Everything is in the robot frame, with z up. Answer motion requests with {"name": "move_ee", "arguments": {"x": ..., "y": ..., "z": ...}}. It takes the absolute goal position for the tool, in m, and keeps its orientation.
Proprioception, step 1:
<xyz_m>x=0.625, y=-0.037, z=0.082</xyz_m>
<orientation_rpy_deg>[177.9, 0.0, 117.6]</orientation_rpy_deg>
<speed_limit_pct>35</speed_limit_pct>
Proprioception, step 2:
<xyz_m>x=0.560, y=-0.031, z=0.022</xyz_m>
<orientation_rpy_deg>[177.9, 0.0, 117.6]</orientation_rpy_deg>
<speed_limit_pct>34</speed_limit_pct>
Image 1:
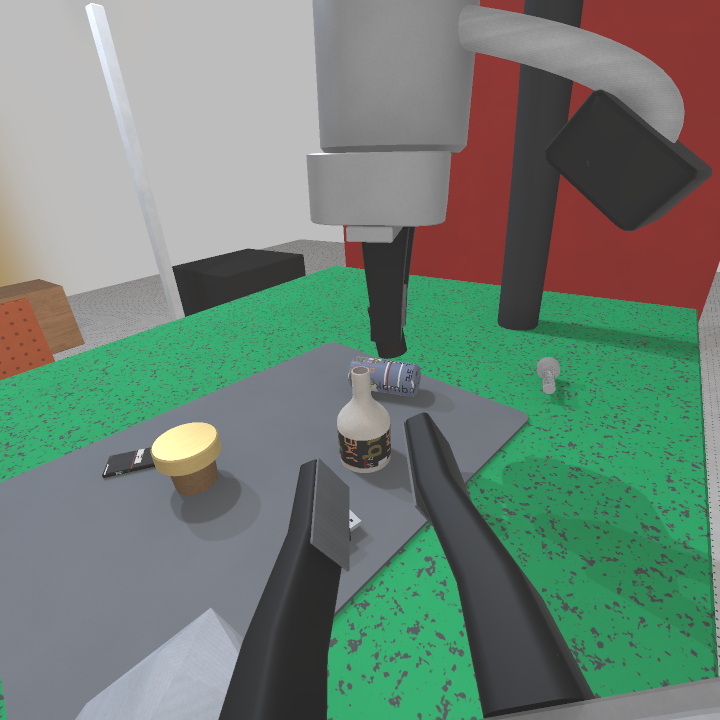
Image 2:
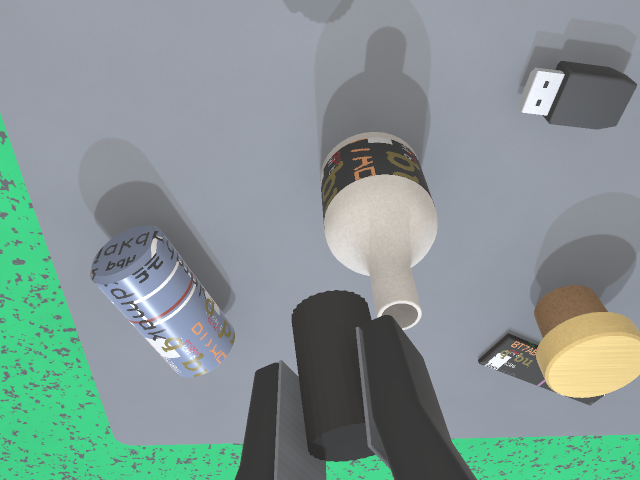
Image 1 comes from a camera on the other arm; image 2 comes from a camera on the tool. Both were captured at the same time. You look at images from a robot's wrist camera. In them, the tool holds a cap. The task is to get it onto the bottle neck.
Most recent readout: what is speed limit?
34%
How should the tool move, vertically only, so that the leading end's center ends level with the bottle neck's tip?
{"name": "move_ee", "arguments": {"x": 0.560, "y": -0.031, "z": 0.013}}
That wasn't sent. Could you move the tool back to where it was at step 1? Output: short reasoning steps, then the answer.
Now at x=0.560, y=-0.031, z=0.022
Move by x=0.065, y=-0.006, z=0.060
x: 0.560 + 0.065 = 0.625
y: -0.031 - 0.006 = -0.037
z: 0.022 + 0.060 = 0.082
=> {"name": "move_ee", "arguments": {"x": 0.625, "y": -0.037, "z": 0.082}}
